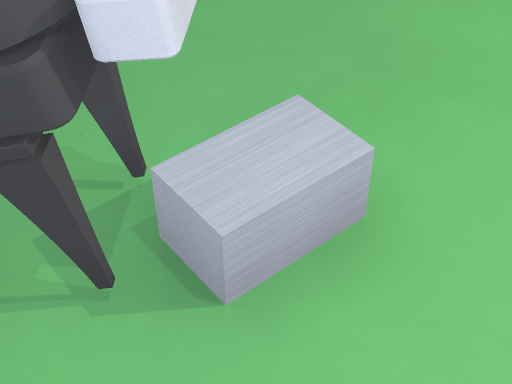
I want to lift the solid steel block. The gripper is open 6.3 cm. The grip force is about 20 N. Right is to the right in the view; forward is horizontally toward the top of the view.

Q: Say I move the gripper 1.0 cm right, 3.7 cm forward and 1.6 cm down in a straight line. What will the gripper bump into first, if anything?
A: The table
